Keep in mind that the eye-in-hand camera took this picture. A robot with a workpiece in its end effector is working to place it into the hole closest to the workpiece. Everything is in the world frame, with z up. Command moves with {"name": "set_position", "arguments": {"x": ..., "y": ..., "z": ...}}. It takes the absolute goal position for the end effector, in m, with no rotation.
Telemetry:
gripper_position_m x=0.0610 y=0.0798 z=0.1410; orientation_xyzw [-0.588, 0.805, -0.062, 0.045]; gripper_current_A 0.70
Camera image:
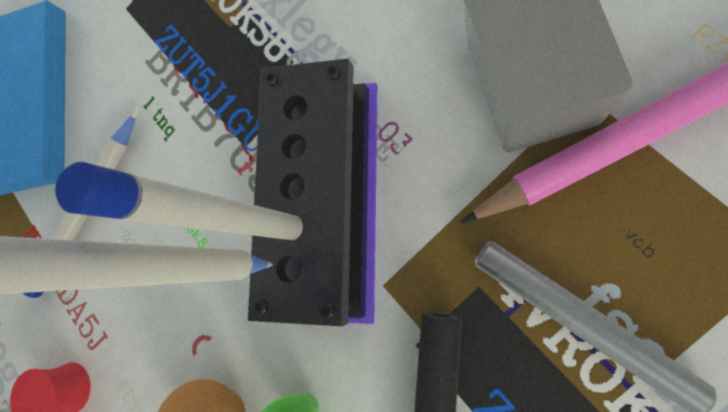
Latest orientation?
[-0.588, 0.805, -0.062, 0.045]
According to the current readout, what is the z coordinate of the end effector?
0.1410
